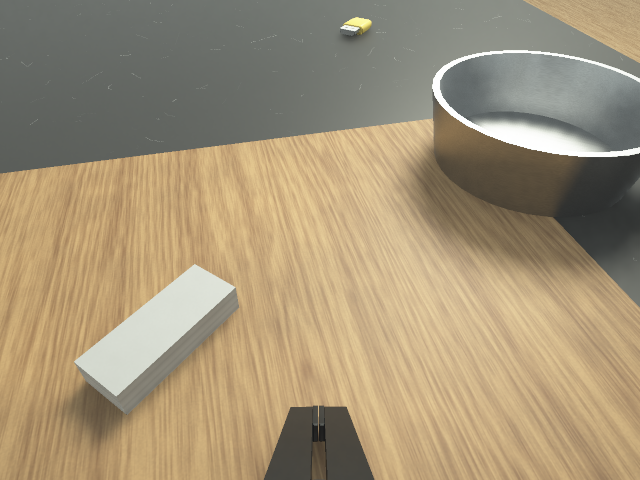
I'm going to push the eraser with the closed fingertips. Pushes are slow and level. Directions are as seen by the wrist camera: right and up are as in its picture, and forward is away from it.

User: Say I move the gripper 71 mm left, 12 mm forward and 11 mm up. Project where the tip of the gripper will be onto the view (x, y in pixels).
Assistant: (101, 366)

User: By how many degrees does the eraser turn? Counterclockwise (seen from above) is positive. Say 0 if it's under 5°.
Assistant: -37

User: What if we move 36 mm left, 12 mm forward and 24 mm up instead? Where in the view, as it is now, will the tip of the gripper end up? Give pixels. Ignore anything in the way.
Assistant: (209, 327)
